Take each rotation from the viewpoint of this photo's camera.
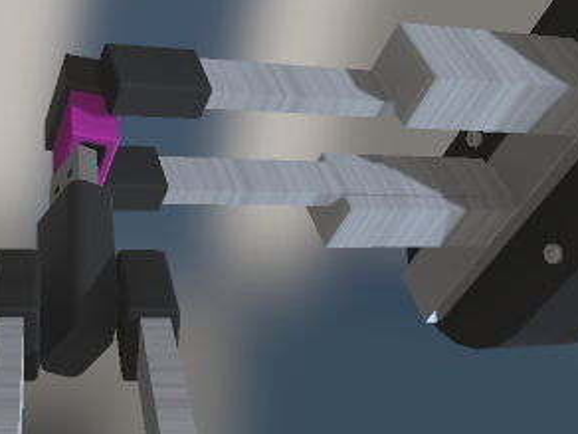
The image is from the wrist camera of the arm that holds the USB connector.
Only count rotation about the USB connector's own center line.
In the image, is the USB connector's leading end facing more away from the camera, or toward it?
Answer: away
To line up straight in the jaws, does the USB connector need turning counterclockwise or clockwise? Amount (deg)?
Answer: counterclockwise, 26.9°
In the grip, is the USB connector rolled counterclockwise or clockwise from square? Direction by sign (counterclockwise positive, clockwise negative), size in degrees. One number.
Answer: -26.9
